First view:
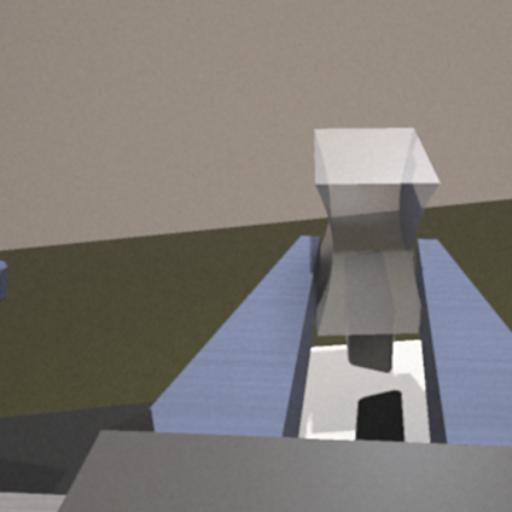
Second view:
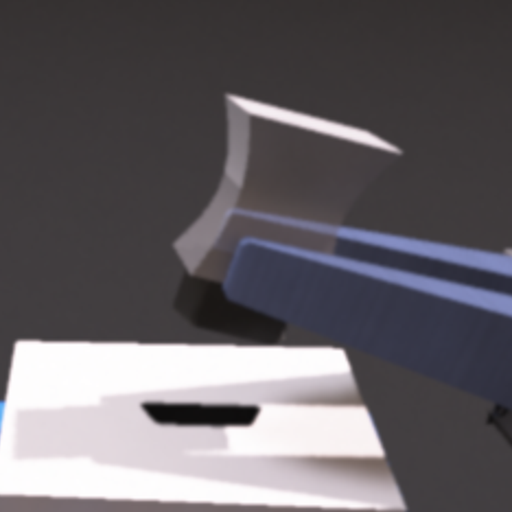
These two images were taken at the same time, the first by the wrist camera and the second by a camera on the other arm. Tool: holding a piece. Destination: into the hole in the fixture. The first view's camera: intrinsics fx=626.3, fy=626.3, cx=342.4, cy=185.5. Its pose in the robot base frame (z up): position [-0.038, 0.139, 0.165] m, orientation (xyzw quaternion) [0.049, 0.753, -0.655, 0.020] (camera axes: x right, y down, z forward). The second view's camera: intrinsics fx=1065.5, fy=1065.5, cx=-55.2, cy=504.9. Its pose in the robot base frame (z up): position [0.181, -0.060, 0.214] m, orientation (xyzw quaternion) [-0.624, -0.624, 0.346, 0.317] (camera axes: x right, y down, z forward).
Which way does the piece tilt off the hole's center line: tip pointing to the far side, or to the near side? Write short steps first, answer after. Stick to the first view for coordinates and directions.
If it were straight, the piece would be seen about 68° from end-on
It's seen about 53° from end-on
Its top leans 68 - 53 = 15° to the near side, so its tip points to the far side
Answer: Far side
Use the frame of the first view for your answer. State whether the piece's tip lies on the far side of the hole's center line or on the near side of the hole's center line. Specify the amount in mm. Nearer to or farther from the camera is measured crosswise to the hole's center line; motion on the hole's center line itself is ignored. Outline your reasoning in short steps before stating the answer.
The first view: tip at (366, 336), hole at (379, 418)
The second view: tip at (230, 329), hole at (201, 414)
Let g be the gap along the axis, d the offset away from the first view's camera, and s the offset to the right in the first view
s ≈ -1.5 mm
In the first view it looks 18.3 mm out along the axis: 0.88 g + 0.48 d = 18.3
In the second view it looks 4.2 mm across the axis (right is positive): -0.98 d - 0.17 s = 4.2
Solving: g = 23.0 mm, d = -4.0 mm
Answer: Near side, 4.0 mm
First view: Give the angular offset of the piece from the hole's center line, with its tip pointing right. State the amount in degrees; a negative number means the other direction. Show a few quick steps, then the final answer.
Tip at (366, 336)
30 mm back along its center line: (368, 223)
If it were straight, that would be at (354, 213)
The difference has a component of 13.0 px right
At about 4.45 px/mm, that's 13.0 / 4.45 = 2.9 mm
Its top leans asin(2.9 / 30) = 6° that way, so its tip points left
Answer: -6
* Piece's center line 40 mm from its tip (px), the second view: (298, 154)
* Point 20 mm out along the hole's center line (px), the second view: (210, 339)
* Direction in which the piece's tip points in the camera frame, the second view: [-0.23, 0.85, 0.48]
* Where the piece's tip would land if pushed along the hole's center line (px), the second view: (219, 417)
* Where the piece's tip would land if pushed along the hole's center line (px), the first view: (374, 427)
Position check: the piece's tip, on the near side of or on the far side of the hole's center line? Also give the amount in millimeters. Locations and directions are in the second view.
Near side, 0.7 mm
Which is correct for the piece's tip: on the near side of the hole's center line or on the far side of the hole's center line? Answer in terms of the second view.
Near side
